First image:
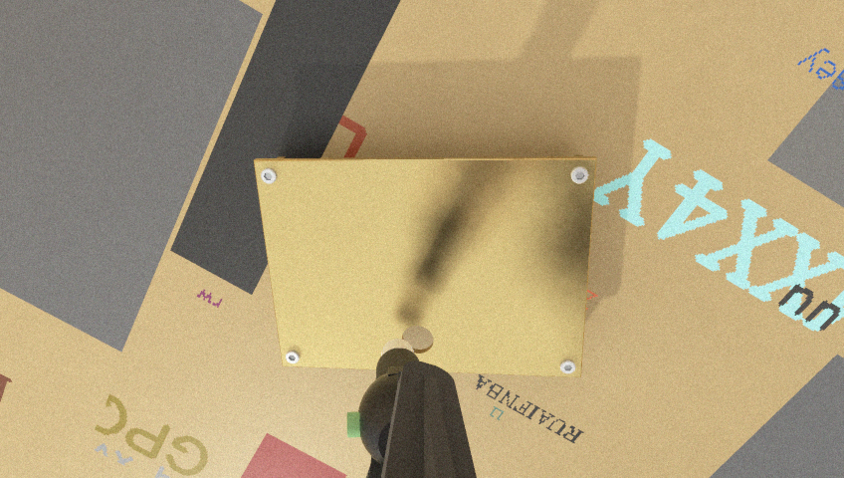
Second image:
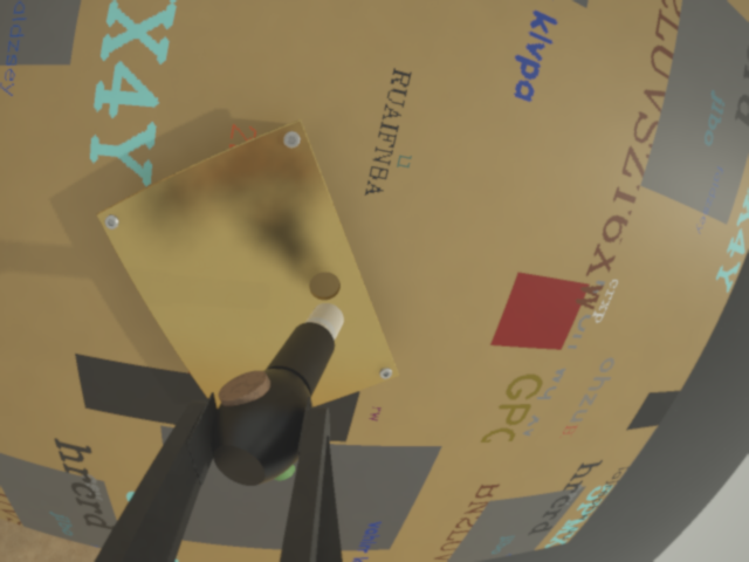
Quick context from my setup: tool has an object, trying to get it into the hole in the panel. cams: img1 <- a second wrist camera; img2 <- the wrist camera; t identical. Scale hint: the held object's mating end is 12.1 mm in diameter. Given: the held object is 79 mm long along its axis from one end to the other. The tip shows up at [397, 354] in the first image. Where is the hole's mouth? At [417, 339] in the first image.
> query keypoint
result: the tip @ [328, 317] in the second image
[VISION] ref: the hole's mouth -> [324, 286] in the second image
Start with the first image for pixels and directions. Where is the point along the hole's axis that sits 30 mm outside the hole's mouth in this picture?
[406, 384]
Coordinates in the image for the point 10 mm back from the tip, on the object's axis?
[398, 361]
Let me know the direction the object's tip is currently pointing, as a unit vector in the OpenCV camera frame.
[-0.06, -0.08, 1.00]
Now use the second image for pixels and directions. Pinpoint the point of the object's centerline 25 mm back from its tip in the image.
[308, 349]
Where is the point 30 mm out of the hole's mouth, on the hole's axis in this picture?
[331, 325]
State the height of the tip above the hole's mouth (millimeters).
14.1
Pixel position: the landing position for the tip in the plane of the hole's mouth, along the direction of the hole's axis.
[325, 299]
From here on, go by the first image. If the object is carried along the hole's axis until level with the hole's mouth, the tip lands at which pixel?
[403, 334]
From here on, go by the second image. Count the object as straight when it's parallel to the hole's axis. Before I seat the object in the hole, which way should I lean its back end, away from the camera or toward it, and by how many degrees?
Away from the camera, by 7.0 degrees.
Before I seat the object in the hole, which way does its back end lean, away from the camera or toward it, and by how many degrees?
Toward the camera, by 7.0 degrees.
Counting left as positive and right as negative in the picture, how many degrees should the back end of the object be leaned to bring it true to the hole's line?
-18.7°
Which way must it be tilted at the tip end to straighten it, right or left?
left
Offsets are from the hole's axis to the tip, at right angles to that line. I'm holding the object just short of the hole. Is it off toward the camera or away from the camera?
It's off away from the camera.
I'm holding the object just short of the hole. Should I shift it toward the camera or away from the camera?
I should shift it toward the camera.
